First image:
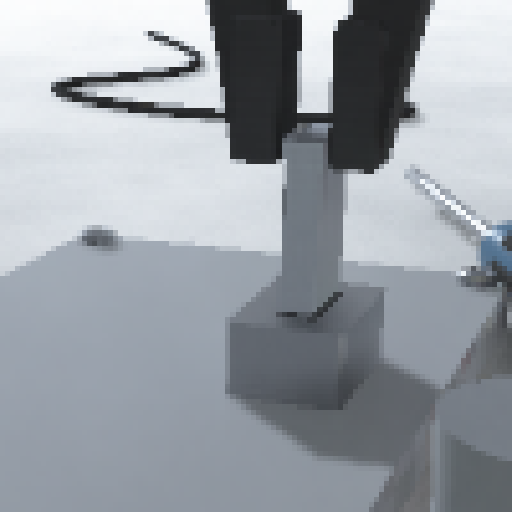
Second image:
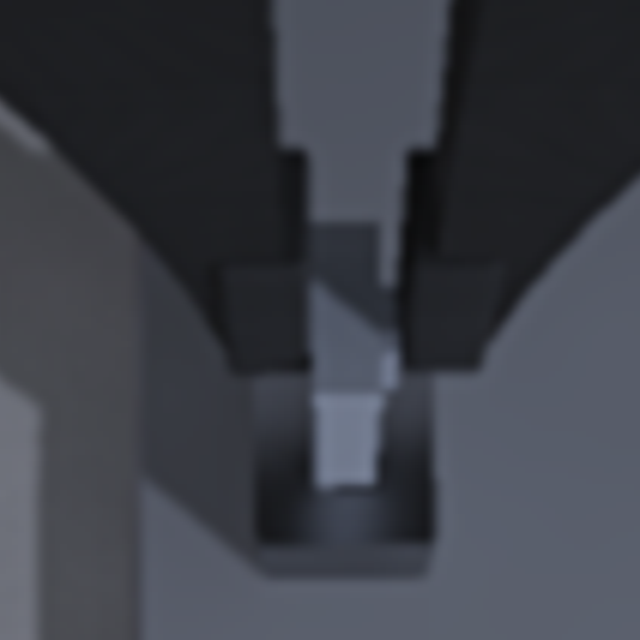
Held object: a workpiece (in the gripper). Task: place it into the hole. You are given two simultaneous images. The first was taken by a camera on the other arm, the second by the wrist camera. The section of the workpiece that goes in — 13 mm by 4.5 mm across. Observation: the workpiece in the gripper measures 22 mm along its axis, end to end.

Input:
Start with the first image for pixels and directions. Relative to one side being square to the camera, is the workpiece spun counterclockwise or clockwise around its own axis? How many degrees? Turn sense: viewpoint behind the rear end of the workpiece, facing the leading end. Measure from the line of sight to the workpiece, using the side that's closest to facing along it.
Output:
14 degrees clockwise
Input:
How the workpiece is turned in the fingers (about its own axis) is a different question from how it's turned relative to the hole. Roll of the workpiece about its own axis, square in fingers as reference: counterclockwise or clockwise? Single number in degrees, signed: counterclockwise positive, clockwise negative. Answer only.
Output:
0
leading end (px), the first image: (309, 302)
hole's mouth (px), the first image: (309, 303)
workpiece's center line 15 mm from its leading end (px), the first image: (315, 186)
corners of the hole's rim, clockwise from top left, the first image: (275, 315), (304, 288), (342, 292), (315, 320)
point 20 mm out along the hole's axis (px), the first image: (317, 147)
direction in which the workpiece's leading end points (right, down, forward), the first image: [-0.02, 0.95, 0.31]
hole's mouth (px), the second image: (344, 416)
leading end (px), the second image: (344, 415)
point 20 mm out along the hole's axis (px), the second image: (346, 316)
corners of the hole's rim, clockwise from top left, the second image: (312, 343), (373, 343), (377, 490), (314, 491)
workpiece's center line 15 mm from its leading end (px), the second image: (346, 343)
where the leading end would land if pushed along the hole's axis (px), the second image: (344, 416)
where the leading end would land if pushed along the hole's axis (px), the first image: (309, 303)
